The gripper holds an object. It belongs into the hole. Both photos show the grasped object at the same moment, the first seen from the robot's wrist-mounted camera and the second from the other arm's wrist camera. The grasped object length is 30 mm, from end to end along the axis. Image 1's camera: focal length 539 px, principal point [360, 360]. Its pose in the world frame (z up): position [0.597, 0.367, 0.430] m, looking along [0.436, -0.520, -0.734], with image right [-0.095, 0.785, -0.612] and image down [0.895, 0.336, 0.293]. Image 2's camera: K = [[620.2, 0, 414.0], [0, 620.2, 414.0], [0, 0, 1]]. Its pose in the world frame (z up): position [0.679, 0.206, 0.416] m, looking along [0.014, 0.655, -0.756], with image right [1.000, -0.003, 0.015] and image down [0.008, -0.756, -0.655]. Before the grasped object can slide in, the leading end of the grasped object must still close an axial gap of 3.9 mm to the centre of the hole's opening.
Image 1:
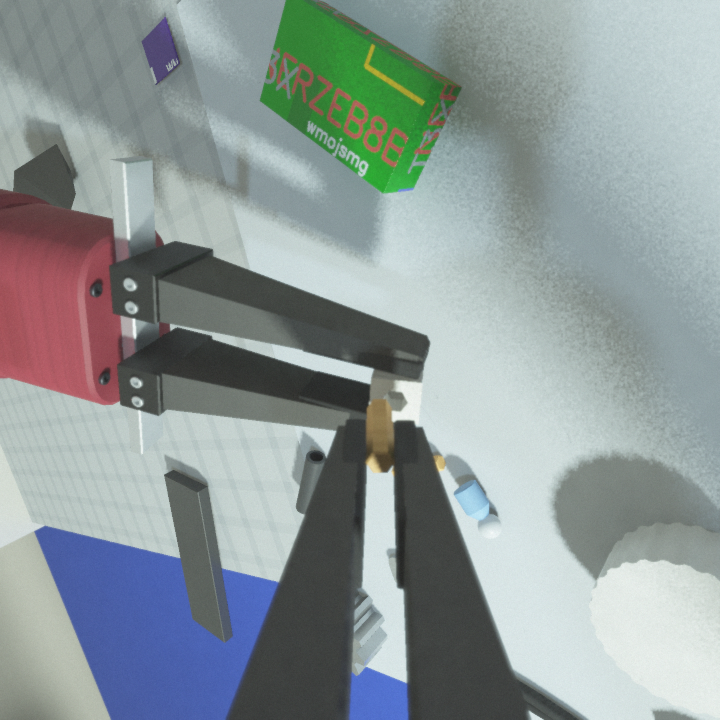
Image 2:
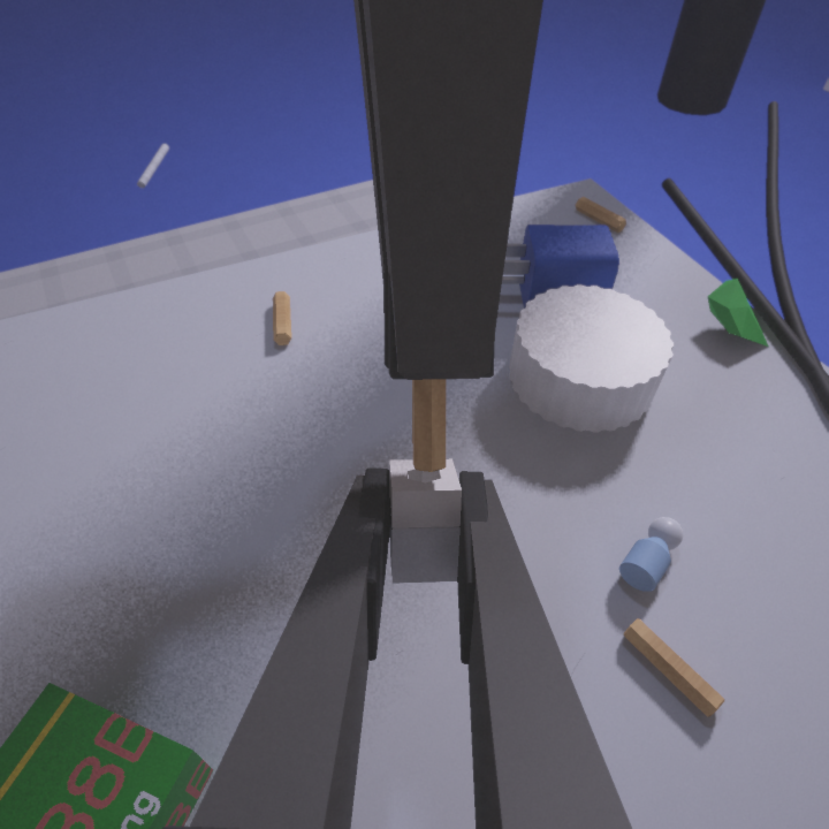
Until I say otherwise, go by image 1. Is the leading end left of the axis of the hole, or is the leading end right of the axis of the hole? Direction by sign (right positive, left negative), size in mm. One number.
-4.4
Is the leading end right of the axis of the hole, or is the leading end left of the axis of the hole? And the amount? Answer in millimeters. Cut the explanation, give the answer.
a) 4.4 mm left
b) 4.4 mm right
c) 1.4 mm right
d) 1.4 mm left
a
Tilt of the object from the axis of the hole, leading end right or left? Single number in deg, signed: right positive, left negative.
-7
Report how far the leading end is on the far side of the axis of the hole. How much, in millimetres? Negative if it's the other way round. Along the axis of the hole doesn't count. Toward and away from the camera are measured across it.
+1.3
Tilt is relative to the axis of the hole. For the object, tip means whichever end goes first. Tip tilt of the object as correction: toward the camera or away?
As correction, the tip should be tilted 2° toward the camera.
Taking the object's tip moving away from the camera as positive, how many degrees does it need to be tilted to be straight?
-2°
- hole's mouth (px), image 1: [394, 401]
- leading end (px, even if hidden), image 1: [379, 407]
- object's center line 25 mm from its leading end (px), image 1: [380, 452]
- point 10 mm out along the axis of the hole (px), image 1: [391, 417]
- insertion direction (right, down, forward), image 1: [0.16, -0.42, 0.89]
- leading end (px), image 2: [429, 467]
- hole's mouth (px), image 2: [423, 474]
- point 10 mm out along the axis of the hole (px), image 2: [424, 434]
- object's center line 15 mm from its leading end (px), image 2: [428, 400]
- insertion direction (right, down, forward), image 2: [-0.01, 0.94, 0.35]
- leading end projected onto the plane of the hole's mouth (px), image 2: [428, 483]
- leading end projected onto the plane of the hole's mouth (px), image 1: [380, 401]
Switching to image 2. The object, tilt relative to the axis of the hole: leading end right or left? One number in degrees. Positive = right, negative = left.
+1
